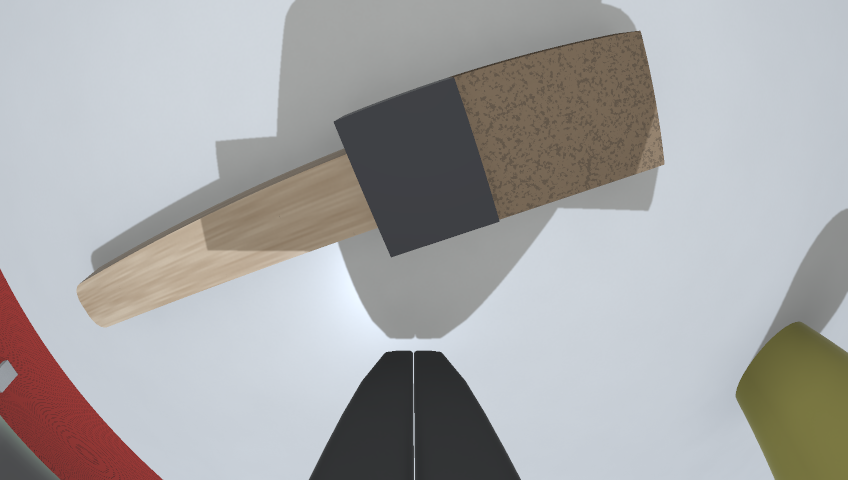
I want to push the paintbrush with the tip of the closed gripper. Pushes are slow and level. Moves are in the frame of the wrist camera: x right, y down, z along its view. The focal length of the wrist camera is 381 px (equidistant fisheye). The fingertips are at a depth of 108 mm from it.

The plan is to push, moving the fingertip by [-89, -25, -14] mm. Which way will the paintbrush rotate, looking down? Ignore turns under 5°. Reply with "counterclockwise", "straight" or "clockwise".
clockwise

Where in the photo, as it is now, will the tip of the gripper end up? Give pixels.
[129, 268]

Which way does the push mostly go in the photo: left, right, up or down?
left

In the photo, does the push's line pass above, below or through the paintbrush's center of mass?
Below it
